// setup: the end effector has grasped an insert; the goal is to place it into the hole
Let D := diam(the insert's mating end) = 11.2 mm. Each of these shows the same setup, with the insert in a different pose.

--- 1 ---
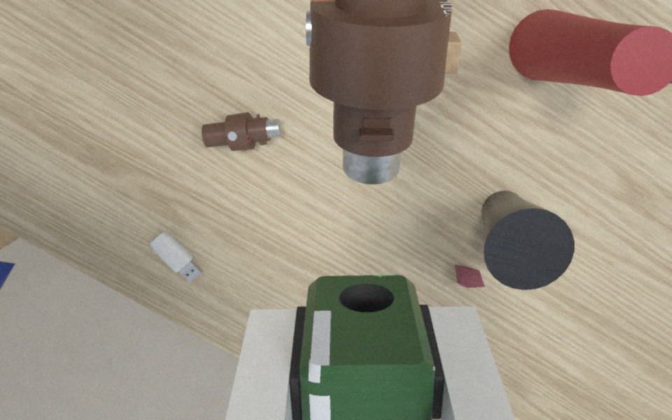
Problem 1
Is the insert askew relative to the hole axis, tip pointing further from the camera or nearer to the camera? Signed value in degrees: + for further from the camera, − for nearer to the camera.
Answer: 14
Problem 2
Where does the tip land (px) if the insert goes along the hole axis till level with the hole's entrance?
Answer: (370,293)
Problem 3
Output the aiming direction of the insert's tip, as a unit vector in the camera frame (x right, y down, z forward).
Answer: [-0.01, 0.80, 0.60]

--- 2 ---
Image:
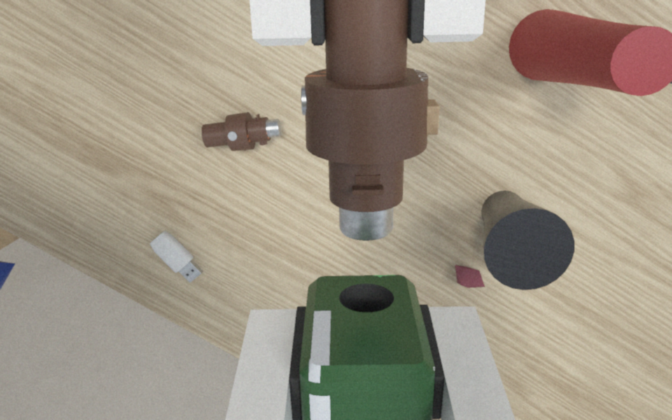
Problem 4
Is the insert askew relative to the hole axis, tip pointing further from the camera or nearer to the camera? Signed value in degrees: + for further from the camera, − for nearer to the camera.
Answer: 2
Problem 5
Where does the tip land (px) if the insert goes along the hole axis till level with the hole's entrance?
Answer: (366,287)
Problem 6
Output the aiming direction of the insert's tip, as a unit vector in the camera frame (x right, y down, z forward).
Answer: [0.02, 0.91, 0.42]

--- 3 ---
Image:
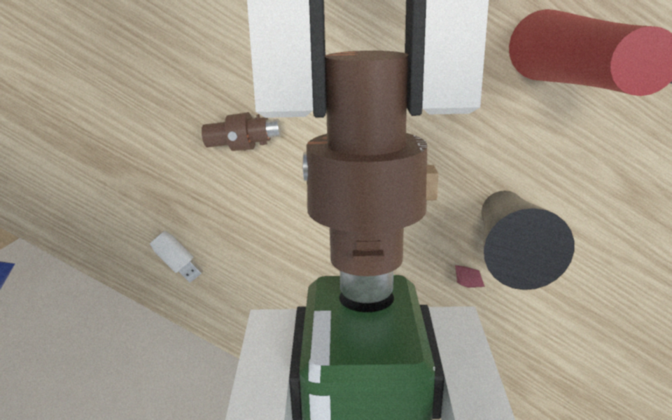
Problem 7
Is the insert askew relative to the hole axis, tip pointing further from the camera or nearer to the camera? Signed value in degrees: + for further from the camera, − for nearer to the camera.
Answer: 0
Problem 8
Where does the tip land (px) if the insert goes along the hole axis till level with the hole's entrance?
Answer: (366,297)
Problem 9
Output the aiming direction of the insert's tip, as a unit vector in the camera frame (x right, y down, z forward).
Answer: [0.02, 0.92, 0.38]

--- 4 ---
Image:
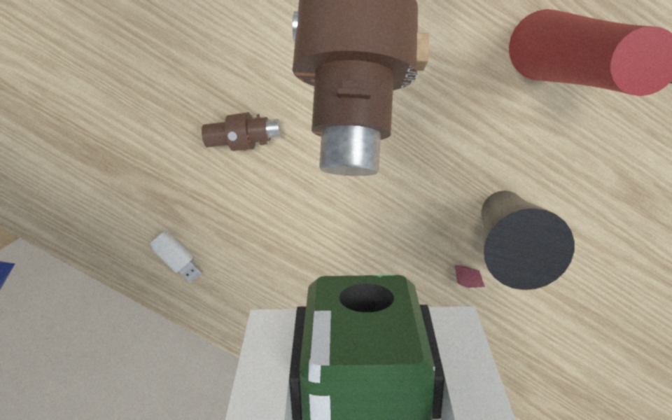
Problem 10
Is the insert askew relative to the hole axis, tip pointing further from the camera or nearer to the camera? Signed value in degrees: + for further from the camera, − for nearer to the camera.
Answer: -28
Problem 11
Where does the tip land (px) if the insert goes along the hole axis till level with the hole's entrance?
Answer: (350,306)
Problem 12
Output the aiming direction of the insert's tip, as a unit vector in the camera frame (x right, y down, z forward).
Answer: [-0.06, 0.99, -0.09]

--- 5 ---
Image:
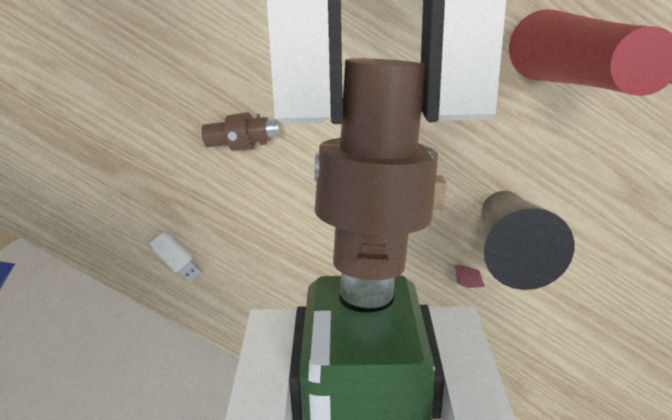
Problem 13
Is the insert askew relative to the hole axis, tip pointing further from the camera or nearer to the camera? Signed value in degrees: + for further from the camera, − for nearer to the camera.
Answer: -3
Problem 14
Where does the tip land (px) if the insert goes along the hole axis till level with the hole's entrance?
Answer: (366,297)
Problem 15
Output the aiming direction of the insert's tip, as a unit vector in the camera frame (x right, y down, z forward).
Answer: [-0.05, 0.94, 0.33]

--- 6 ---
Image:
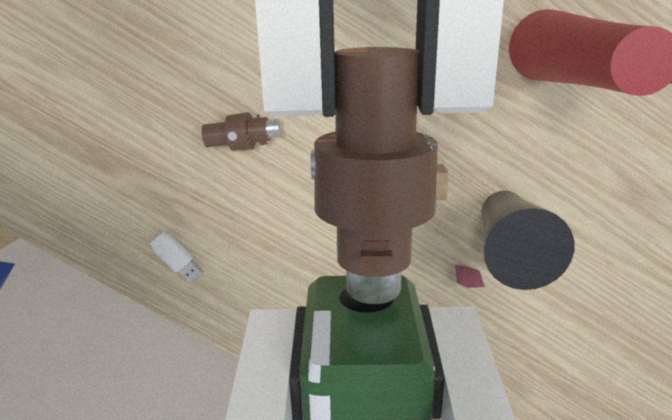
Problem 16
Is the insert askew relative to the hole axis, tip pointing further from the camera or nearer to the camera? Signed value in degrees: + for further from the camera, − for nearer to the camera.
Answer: 0
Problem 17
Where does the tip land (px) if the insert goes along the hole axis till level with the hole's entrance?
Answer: (373,301)
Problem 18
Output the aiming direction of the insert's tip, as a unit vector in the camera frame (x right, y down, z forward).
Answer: [0.01, 0.92, 0.38]
